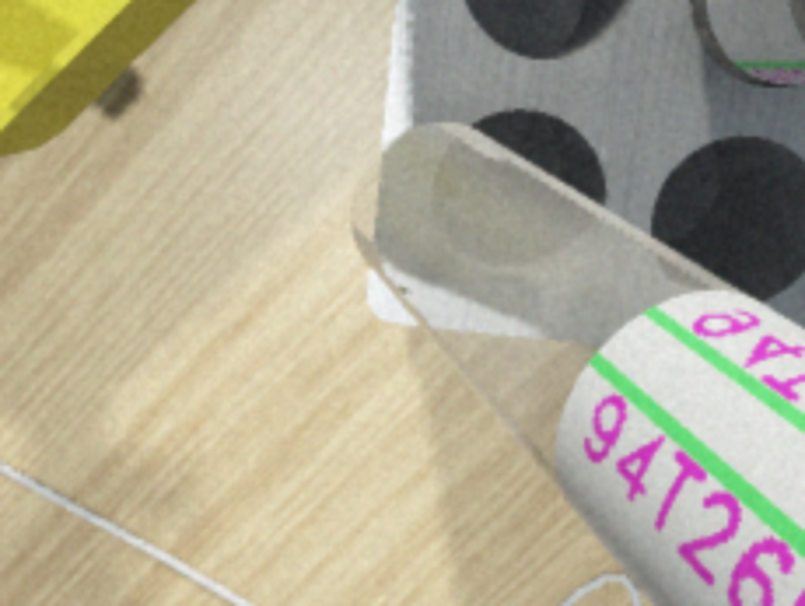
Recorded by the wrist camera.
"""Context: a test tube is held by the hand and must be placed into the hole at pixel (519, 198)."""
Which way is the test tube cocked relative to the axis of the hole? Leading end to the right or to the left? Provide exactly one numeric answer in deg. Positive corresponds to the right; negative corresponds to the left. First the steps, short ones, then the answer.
Leading end at (432, 206)
50 mm back along its center line: (582, 336)
If it were straight, that would be at (430, 269)
The difference has a component of 156.3 px to the right
At about 8.53 px/mm, that's 156.3 / 8.53 = 18.3 mm
Its back end leans asin(18.3 / 50) = 21° that way, so its leading end points to the left
So: -21

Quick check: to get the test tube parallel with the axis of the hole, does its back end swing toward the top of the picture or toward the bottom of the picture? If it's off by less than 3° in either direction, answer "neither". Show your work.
Leading end at (432, 206)
50 mm back along its center line: (582, 336)
If it were straight, that would be at (430, 269)
The difference has a component of 76.4 px toward the bottom of the picture
At about 8.29 px/mm, that's 76.4 / 8.29 = 9.2 mm
Its back end leans asin(9.2 / 50) = 11° that way, so its leading end points toward the top of the picture
So: up
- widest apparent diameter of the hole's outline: 177 px
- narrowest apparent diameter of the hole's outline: 172 px
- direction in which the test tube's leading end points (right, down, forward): [-0.37, -0.40, 0.84]
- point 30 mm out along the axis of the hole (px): (537, 227)

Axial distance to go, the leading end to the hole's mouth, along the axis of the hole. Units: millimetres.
Unclear from nearly end-on: about 0 to 12 mm. A side view would settle it.
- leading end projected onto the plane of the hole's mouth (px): (432, 200)
